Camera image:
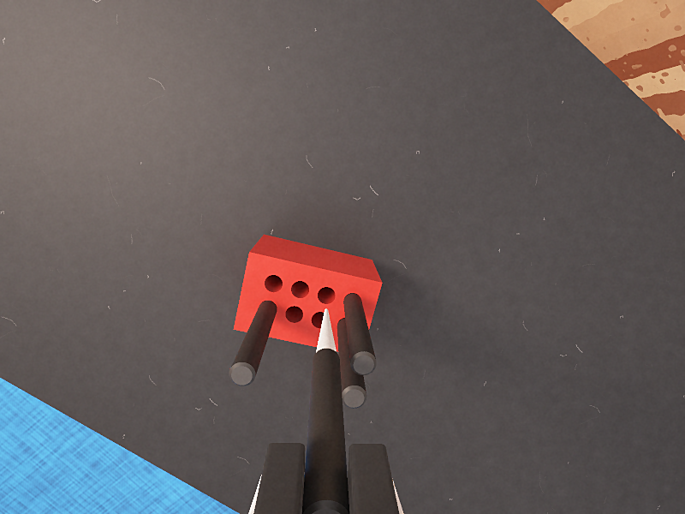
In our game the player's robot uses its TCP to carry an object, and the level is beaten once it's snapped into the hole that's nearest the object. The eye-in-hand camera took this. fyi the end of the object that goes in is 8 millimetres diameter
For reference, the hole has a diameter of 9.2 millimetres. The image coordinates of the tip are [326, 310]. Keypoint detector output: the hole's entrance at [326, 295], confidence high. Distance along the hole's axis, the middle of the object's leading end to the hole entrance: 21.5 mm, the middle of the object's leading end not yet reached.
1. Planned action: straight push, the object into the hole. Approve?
Yes. It's lined up and straight, so push it straight in.

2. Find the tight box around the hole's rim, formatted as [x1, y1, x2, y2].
[317, 287, 335, 304]

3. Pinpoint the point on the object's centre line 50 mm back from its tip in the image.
[326, 361]

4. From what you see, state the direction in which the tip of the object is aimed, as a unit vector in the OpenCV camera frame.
[-0.04, -0.23, 0.97]

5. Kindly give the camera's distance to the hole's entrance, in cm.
21.4 cm

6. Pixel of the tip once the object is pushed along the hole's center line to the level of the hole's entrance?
[326, 295]

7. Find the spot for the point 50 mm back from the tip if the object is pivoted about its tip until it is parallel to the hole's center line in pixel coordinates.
[326, 361]
